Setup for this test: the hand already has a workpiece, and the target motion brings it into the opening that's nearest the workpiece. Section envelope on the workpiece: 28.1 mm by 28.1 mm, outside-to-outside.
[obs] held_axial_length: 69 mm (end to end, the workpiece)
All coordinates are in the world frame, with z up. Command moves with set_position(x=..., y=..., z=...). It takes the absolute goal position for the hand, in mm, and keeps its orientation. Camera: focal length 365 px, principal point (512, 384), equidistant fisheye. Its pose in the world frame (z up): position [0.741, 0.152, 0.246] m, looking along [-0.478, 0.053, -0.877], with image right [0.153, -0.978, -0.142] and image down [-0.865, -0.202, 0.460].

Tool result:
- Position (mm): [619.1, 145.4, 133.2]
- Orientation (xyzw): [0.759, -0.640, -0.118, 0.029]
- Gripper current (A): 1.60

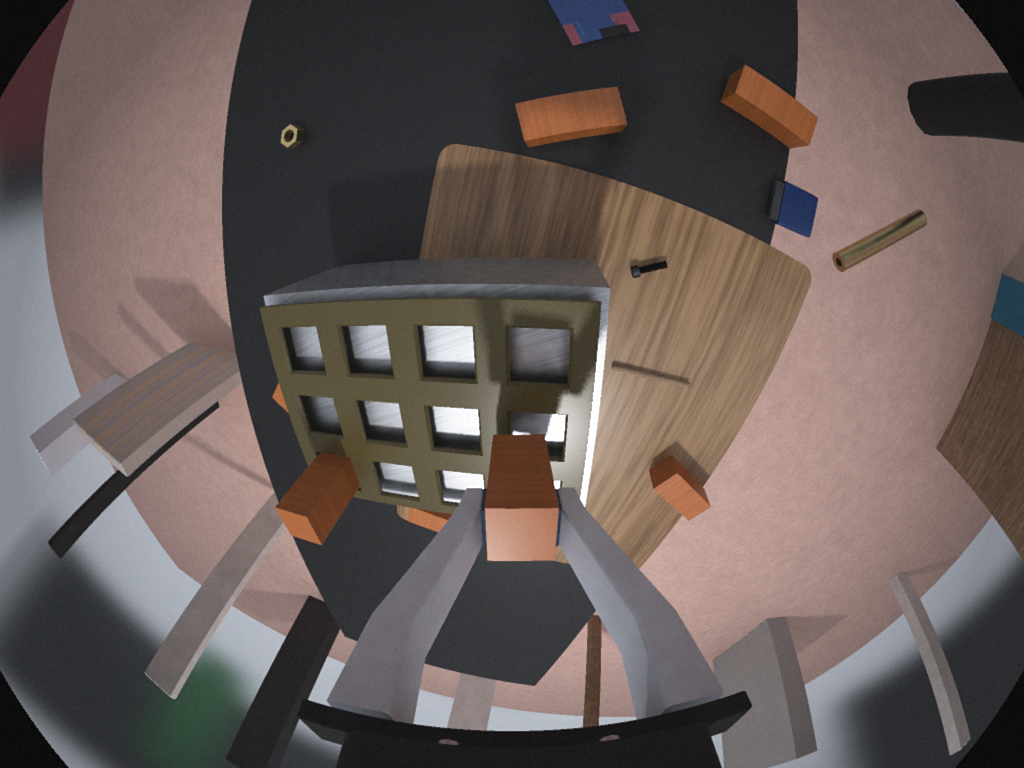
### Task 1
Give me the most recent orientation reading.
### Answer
[0.759, -0.640, -0.118, 0.029]
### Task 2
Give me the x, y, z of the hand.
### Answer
[619.1, 145.4, 133.2]
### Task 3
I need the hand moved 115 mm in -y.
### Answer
set_position(x=619.1, y=30.4, z=133.2)
